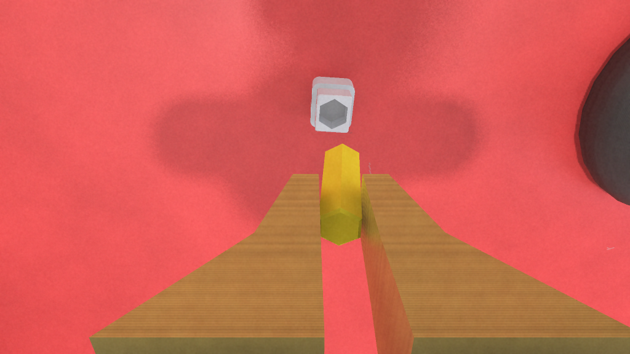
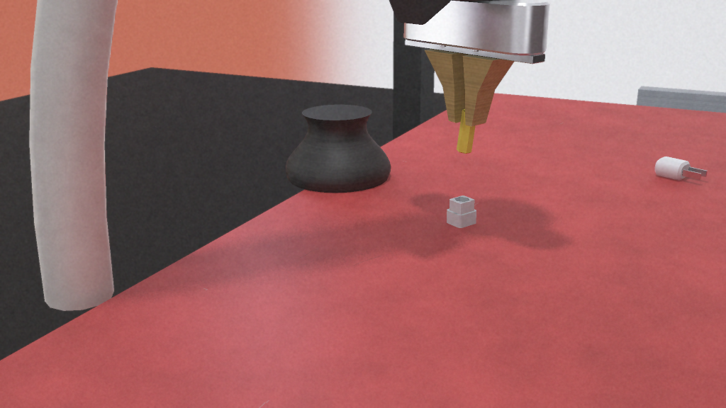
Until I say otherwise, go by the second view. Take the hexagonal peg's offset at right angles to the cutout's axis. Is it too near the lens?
No
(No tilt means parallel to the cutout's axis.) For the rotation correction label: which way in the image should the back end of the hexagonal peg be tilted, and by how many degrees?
Left, 6.0°
